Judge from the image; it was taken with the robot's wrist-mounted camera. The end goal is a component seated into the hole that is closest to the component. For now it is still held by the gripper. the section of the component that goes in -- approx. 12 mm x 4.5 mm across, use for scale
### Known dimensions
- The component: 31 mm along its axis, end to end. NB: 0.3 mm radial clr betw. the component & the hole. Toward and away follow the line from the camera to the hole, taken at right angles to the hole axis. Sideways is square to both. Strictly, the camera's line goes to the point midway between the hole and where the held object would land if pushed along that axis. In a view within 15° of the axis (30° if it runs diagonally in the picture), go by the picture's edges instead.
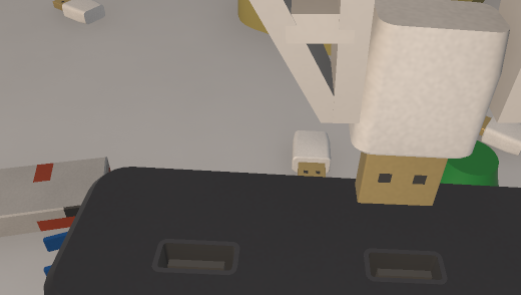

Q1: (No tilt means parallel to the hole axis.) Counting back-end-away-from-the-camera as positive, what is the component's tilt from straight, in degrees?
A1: 2 degrees
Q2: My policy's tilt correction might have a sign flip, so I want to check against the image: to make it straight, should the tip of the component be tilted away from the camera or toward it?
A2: The tip should be tilted away from the camera.
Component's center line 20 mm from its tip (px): x=420, y=90
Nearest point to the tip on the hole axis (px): x=424, y=208
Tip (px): x=392, y=195
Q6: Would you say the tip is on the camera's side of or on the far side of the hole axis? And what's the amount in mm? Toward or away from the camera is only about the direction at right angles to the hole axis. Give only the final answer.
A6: 0.6 mm to the far side
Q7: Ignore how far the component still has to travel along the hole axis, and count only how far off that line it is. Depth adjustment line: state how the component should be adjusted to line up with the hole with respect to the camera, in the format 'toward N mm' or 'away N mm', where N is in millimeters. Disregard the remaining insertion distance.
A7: toward 0.6 mm
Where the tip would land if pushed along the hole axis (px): x=377, y=253
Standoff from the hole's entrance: 15.3 mm
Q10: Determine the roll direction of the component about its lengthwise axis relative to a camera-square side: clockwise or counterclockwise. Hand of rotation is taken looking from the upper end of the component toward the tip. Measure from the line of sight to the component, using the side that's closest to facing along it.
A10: Counterclockwise
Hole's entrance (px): x=404, y=265
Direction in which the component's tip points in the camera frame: [-0.08, 0.79, 0.60]
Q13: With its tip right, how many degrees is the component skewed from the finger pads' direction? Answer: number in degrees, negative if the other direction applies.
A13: -4
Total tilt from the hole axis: 2 deg
